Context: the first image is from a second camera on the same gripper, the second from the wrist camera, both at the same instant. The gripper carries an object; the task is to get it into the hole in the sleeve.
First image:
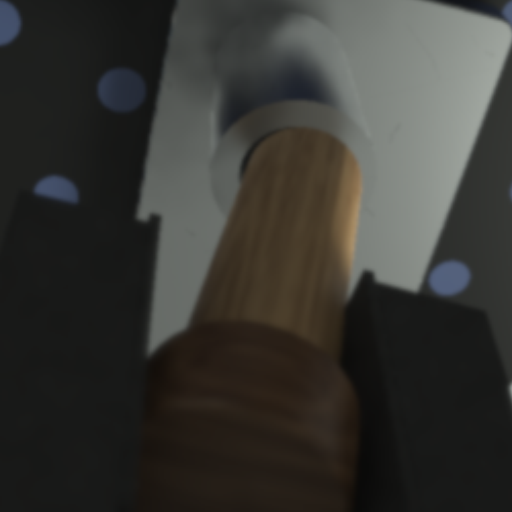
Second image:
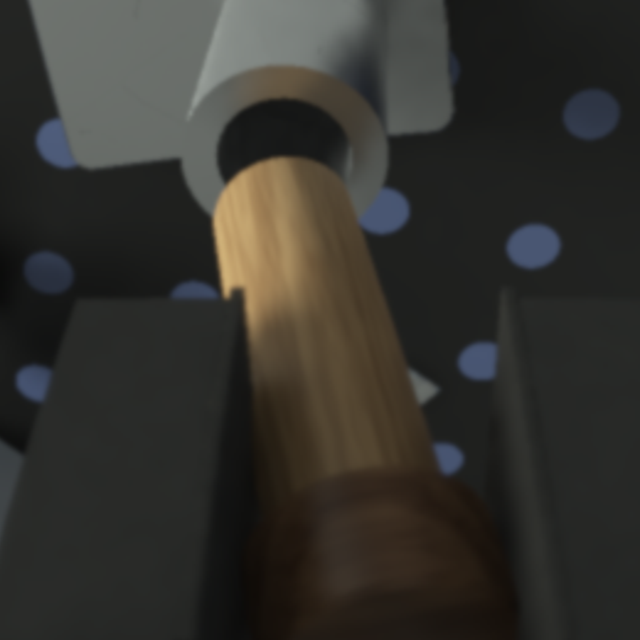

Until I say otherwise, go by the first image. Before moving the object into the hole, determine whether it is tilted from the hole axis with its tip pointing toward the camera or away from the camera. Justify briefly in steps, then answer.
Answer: Tip at (304, 180)
50 mm back along its center line: (239, 442)
If it were straight, that would be at (348, 473)
The difference has a component of 38.1 px toward the camera
At about 8.24 px/mm, that's 38.1 / 8.24 = 4.6 mm
Its tail end leans asin(4.6 / 50) = 5° that way, so its tip points away from the camera
Answer: Away

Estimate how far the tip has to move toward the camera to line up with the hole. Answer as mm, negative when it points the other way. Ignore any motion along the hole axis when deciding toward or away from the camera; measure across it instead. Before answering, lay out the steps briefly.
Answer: The first image: tip at (304, 180), hole at (294, 176)
The second image: tip at (283, 217), hole at (284, 158)
Let g be the gap along the axis, d the offset away from the first image's camera, and s the offset to the right in the first image
s ≈ 1.2 mm
In the first image it looks 0.7 mm out along the axis: 0.49 g + 0.87 d - 0.01 s = 0.7
In the second image it looks 6.2 mm out along the axis: 0.51 g - 0.69 d + 0.51 s = 6.2
Solving: g = 6.8 mm, d = -3.0 mm
Answer: -3.0

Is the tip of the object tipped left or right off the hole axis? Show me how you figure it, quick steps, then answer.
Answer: Tip at (304, 180)
50 mm back along its center line: (239, 442)
If it were straight, that would be at (348, 473)
The difference has a component of 102.7 px left
At about 11.97 px/mm, that's 102.7 / 11.97 = 8.6 mm
Its tail end leans asin(8.6 / 50) = 10° that way, so its tip points right
Answer: Right
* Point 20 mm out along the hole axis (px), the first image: (305, 259)
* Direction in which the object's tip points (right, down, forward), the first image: [0.10, -0.57, 0.81]
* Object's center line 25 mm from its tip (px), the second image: (320, 371)
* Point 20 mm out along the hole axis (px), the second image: (269, 265)
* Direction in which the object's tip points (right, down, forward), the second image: [-0.26, -0.67, 0.69]
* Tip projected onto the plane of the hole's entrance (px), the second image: (287, 183)
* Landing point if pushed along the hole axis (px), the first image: (300, 155)
